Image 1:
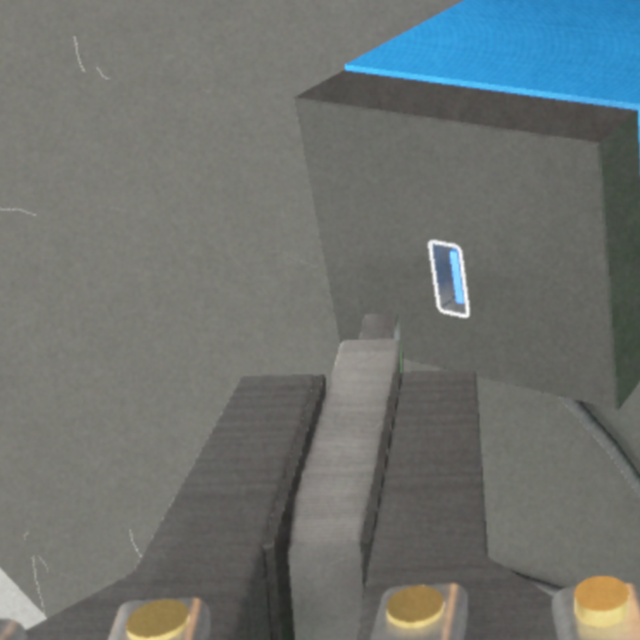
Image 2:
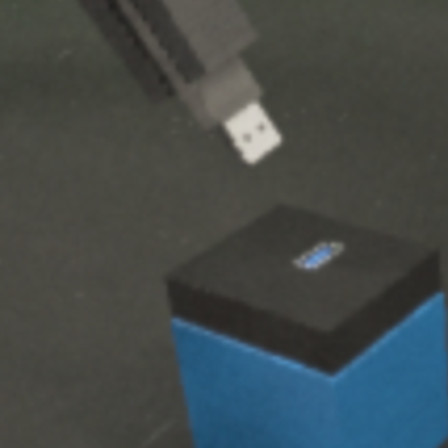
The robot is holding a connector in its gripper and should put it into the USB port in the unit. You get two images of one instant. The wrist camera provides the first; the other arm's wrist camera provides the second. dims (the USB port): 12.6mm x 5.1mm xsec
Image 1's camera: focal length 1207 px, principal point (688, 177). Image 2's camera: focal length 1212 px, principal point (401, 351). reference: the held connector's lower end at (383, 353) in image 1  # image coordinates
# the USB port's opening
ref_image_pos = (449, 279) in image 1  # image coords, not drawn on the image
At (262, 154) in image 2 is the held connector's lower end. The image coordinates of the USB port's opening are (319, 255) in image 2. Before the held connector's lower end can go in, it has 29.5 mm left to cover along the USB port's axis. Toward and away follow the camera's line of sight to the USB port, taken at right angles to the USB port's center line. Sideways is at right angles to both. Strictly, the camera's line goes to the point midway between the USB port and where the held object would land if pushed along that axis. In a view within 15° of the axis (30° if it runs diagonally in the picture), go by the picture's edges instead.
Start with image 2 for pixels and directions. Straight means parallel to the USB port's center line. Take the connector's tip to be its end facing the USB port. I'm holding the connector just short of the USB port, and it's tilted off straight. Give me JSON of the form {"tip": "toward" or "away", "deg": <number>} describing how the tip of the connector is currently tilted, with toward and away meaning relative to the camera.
{"tip": "toward", "deg": 17}
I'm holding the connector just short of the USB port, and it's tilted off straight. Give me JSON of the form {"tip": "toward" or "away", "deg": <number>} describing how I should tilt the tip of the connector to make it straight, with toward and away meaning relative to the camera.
{"tip": "away", "deg": 17}
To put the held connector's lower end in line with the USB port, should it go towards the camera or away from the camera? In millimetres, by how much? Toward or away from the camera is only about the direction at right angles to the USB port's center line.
towards, 1 mm
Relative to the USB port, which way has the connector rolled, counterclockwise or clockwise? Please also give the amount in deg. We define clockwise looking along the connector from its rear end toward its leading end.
clockwise, 3 degrees
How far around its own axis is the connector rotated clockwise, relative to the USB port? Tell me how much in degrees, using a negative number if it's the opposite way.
+3
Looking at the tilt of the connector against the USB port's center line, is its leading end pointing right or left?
right
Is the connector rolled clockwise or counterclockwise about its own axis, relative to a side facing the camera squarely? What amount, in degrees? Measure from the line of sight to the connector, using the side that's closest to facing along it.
Hard to tell from this view: probably between 23 degrees counterclockwise and 64 degrees counterclockwise. A closer look or another angle would help.
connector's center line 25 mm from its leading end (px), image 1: (362, 450)
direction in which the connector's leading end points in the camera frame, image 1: [-0.14, -0.32, 0.94]
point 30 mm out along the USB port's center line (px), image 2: (307, 150)
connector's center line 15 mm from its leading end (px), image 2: (228, 103)
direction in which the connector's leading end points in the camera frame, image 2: [0.53, 0.80, 0.29]
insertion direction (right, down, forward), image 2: [0.06, 0.83, 0.55]
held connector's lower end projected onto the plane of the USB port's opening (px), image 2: (276, 257)
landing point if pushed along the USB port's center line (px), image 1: (494, 253)
